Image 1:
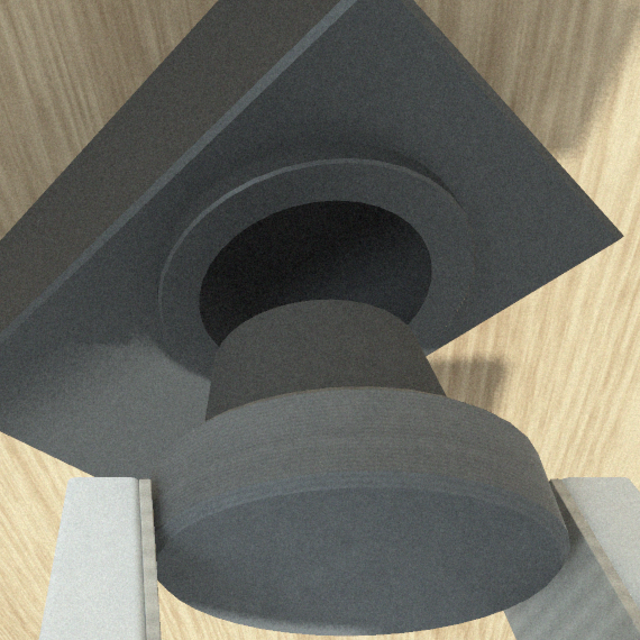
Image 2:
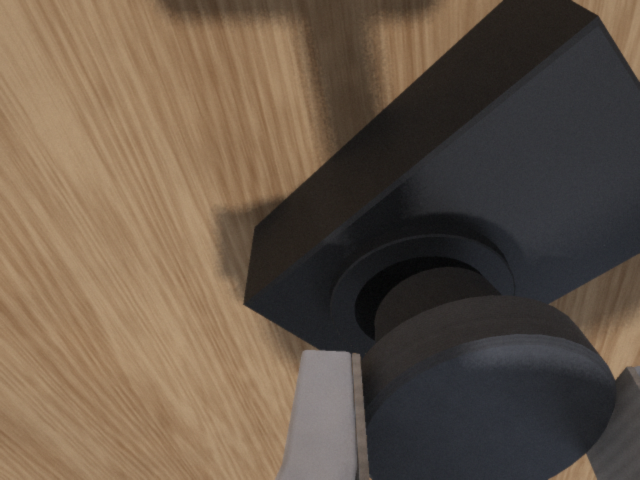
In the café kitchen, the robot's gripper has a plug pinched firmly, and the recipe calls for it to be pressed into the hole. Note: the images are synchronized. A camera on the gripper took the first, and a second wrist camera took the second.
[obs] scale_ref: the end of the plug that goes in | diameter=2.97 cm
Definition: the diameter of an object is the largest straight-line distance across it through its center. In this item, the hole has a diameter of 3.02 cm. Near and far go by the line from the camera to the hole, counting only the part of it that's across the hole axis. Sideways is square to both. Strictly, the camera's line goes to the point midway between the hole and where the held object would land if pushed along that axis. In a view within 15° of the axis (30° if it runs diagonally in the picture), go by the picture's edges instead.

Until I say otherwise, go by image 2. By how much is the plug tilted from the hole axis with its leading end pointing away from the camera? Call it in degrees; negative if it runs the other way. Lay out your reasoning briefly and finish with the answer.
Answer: If it were straight, the plug would be seen about 50° from end-on
It's seen about 46° from end-on
Its back end leans 50 - 46 = 4° nearer to the camera, so its leading end points further from the camera
Answer: 4
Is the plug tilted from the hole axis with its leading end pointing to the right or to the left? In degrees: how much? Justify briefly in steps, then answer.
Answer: Leading end at (436, 317)
20 mm back along its center line: (470, 397)
If it were straight, that would be at (460, 405)
The difference has a component of 11.9 px to the right
At about 5.99 px/mm, that's 11.9 / 5.99 = 2.0 mm
Its back end leans asin(2.0 / 20) = 6° that way, so its leading end points to the left
Answer: Left, 6°
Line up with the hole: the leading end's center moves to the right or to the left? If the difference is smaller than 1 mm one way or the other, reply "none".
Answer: Left
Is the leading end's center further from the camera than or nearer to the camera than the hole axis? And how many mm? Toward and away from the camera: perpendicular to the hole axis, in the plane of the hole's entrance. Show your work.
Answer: Image 2: leading end at (436, 317), hole at (421, 307)
Image 1: leading end at (313, 365), hole at (312, 295)
Let g be the gap along the axis, d the offset away from image 2's camera, and s the offset to the right in image 2
s ≈ 2.4 mm
In image 2 it looks 2.7 mm out along the axis: 0.75 g + 0.66 d - 0.01 s = 2.7
In image 1 it looks 8.7 mm out along the axis: 0.69 g - 0.72 d - 0.02 s = 8.7
Solving: g = 7.8 mm, d = -4.7 mm
Answer: Nearer, 4.7 mm
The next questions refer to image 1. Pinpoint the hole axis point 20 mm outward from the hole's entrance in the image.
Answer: (350, 413)
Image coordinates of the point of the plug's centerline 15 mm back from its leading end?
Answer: (329, 469)
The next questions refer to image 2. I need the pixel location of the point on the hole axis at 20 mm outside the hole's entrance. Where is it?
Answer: (440, 384)
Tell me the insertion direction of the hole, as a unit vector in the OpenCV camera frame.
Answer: [-0.02, -0.63, 0.78]
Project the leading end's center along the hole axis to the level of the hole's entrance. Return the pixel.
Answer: (429, 290)
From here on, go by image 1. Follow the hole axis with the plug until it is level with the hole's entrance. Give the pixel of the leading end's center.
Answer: (301, 323)
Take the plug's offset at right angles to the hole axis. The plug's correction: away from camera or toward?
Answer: Toward the camera.
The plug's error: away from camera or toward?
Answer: Away from the camera.
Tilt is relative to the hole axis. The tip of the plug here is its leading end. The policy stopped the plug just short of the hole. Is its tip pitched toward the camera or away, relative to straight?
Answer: Its tip is pitched toward the camera.
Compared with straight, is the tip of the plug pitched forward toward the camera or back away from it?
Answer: The tip is pitched forward toward the camera.
